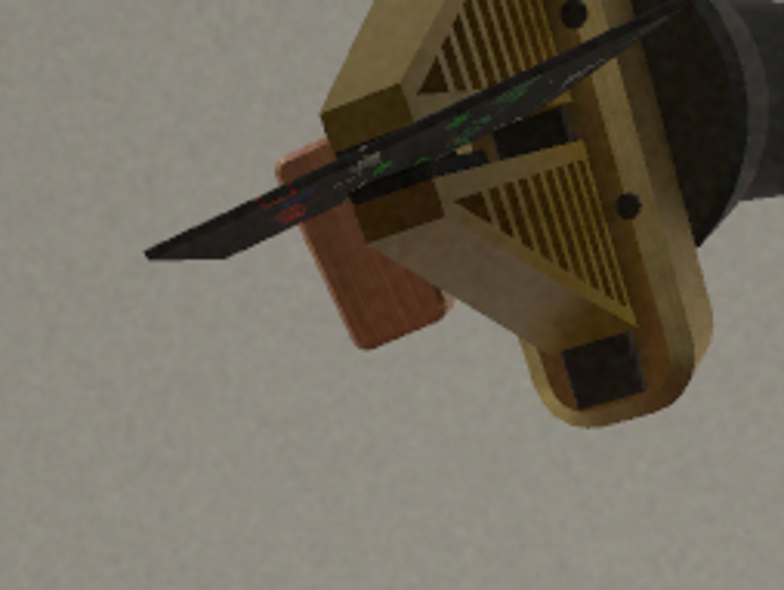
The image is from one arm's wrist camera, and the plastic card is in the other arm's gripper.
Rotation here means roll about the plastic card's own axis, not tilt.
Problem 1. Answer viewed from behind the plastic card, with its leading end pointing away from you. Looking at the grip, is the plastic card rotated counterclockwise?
No
